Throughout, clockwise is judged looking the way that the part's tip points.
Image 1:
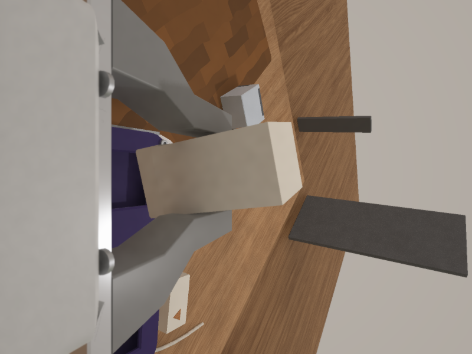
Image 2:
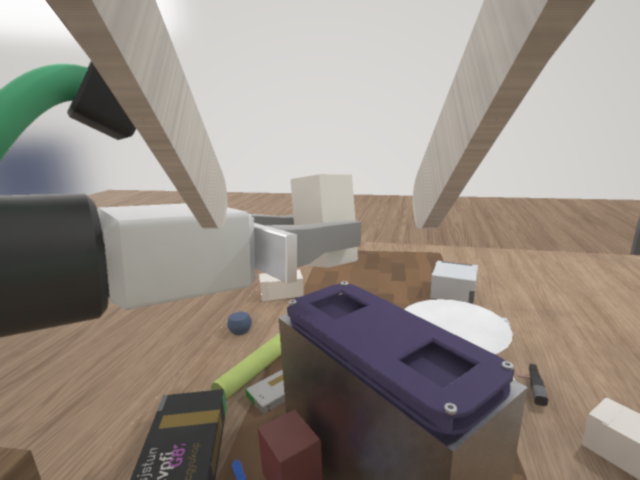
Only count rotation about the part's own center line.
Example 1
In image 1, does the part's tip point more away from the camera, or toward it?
away
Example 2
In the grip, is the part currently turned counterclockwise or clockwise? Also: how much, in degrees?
counterclockwise, 9°
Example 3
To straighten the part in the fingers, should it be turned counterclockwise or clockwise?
clockwise
